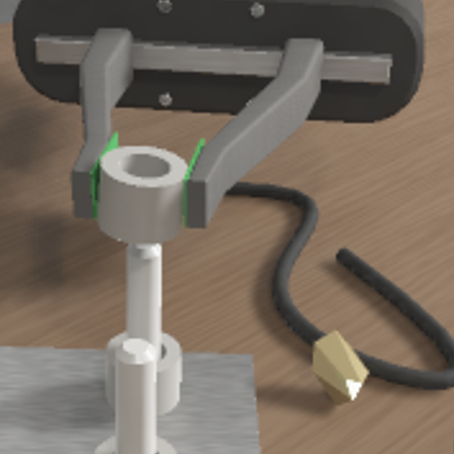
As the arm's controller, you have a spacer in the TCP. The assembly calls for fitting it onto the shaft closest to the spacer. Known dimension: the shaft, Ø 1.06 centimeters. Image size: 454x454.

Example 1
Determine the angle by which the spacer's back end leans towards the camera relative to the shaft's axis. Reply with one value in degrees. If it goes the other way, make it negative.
1
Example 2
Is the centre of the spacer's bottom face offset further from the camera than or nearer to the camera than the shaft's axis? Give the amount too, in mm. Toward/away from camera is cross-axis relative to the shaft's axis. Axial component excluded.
Nearer, 6.2 mm
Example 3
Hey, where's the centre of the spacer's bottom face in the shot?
(139, 223)
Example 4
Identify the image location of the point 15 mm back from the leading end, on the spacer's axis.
(143, 176)
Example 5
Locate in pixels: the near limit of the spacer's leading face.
(138, 245)
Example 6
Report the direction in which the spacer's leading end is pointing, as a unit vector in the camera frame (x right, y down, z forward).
[-0.10, 0.80, 0.59]
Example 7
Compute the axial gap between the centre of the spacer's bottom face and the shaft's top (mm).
10.2 mm
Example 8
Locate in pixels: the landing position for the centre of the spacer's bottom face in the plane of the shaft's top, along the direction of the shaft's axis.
(139, 254)
